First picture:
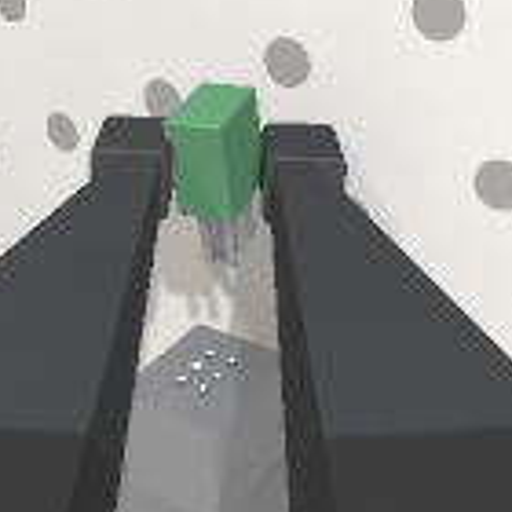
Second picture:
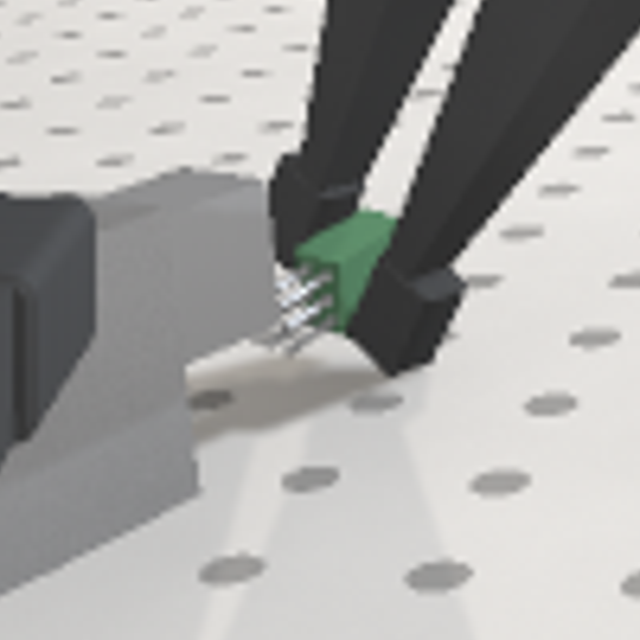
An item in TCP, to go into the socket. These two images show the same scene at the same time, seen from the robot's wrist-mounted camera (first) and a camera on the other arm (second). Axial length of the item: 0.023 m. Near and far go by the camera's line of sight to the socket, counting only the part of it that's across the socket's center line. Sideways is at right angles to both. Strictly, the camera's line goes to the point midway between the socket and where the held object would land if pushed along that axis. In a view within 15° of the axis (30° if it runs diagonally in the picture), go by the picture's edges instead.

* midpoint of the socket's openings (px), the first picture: (206, 373)
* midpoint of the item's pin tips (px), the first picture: (231, 248)
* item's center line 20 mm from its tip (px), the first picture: (213, 126)
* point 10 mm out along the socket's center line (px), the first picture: (204, 311)
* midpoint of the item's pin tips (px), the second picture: (275, 325)
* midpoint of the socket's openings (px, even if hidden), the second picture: (232, 244)
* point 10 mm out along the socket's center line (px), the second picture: (289, 221)
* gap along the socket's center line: 10 mm
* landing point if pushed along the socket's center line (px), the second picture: (217, 350)
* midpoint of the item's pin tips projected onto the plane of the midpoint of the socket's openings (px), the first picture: (232, 308)

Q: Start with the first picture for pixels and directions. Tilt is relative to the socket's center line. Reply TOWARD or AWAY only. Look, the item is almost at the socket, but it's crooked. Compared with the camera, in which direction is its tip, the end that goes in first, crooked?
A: AWAY

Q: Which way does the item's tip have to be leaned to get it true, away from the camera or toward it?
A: Toward

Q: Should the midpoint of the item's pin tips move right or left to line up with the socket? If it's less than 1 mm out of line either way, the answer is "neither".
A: left

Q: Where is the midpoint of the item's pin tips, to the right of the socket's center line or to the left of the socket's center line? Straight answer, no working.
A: right

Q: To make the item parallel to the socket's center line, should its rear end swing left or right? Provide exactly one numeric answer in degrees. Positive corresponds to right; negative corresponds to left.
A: 6

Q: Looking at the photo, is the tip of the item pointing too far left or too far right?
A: It's pointing too far right.

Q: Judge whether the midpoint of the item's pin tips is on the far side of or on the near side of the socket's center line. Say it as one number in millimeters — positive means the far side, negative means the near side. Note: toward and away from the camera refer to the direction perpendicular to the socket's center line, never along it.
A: 15

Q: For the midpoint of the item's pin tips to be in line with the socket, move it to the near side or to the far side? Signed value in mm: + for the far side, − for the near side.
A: -15

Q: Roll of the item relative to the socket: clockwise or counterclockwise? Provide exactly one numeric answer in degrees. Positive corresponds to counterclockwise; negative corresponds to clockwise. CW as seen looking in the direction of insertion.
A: 8

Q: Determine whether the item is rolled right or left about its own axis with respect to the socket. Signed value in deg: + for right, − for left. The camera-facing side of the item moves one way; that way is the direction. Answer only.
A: 8

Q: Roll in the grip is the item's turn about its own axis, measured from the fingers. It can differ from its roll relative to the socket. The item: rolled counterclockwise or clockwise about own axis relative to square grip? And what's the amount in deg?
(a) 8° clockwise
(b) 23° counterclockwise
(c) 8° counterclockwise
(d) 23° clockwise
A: d
